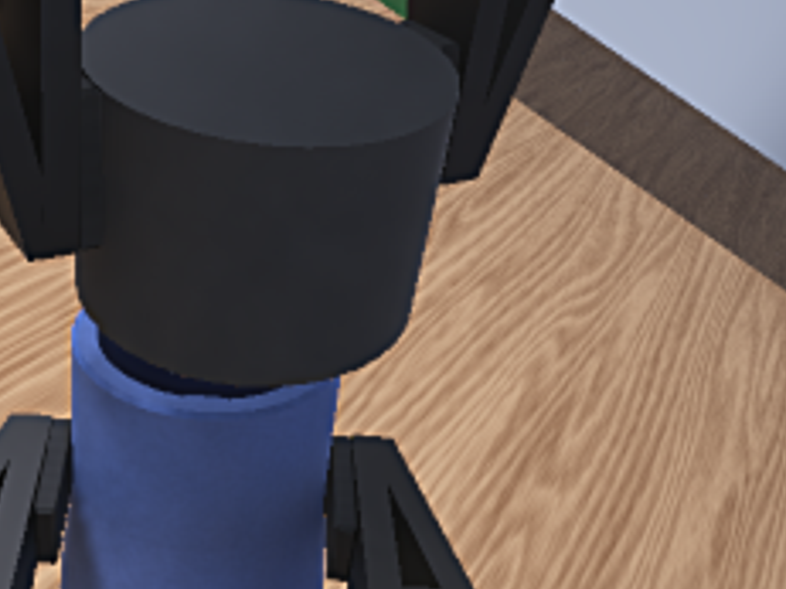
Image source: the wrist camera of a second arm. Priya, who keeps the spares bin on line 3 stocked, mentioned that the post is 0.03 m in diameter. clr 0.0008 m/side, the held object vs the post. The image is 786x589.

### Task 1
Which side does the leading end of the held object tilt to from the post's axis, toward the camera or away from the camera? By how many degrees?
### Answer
2 degrees away
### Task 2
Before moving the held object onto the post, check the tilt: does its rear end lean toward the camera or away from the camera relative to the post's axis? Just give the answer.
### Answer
Toward
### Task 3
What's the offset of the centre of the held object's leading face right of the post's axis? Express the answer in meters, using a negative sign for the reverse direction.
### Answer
0.0034
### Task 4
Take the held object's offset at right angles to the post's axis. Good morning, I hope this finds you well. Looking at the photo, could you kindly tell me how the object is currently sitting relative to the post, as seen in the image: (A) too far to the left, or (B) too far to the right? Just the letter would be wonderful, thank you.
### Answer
B
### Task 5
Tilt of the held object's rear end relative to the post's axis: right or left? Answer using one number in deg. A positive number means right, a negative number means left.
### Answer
1
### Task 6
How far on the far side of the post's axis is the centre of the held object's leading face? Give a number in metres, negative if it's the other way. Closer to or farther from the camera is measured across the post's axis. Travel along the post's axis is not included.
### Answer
0.0001
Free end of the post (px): [208, 332]
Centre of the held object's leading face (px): [244, 283]
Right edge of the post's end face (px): [339, 342]
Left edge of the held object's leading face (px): [76, 267]
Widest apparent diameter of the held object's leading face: 337 px
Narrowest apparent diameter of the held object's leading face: 186 px
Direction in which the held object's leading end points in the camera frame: [-0.10, 0.79, 0.60]
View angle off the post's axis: 56 degrees
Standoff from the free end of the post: 0.0065 m
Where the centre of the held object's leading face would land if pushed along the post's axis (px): [240, 334]
